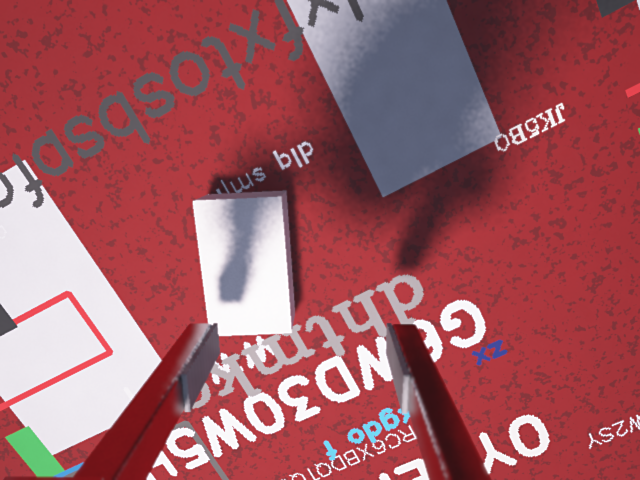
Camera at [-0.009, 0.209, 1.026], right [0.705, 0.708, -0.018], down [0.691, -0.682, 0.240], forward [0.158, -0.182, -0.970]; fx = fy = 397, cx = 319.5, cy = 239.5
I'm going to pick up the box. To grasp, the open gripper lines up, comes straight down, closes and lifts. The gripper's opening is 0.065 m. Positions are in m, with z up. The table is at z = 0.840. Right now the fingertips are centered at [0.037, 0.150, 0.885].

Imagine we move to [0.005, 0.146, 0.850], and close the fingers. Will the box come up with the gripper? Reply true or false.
true

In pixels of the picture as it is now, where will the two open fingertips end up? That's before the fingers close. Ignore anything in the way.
[183, 262] and [322, 261]

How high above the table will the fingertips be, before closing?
0.010 m
